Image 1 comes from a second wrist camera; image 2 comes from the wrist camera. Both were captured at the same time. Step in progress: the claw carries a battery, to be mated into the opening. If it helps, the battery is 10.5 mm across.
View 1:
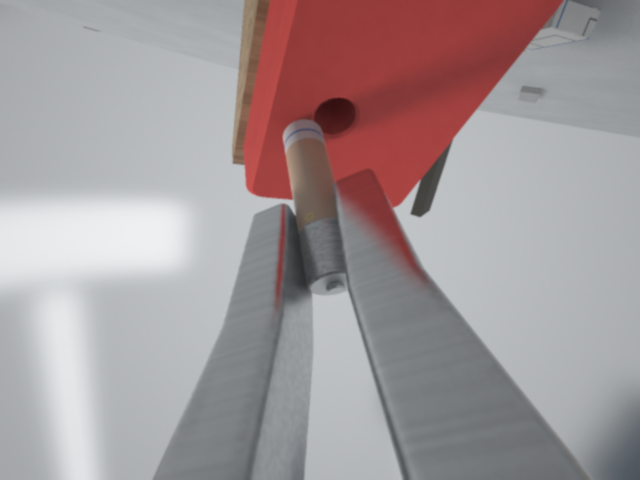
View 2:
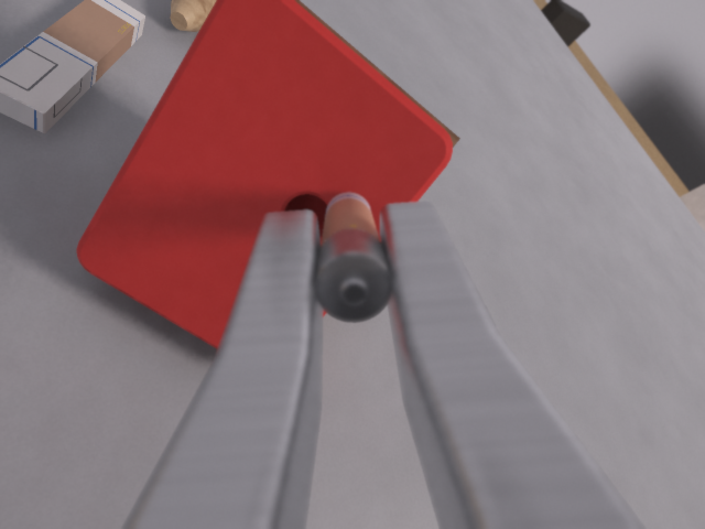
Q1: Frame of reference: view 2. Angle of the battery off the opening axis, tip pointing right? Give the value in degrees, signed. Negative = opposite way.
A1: 0

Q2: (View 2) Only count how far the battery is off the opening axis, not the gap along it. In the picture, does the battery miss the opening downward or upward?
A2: It misses upward in the picture.

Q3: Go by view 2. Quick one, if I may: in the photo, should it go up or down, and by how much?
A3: Down, 1.0 mm

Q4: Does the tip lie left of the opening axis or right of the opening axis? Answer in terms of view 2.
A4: right

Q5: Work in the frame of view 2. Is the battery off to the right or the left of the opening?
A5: It's off to the right.
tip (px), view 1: (302, 135)
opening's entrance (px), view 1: (335, 118)
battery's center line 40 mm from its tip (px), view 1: (330, 266)
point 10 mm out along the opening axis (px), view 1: (343, 144)
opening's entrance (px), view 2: (307, 218)
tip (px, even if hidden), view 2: (348, 214)
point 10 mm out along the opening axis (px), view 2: (303, 229)
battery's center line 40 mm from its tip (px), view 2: (353, 278)
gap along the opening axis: 0.2 mm
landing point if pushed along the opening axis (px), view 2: (348, 214)
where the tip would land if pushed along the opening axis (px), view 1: (302, 134)

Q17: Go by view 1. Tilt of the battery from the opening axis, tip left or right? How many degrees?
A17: 0°

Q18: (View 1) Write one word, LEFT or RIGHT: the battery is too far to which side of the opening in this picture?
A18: LEFT
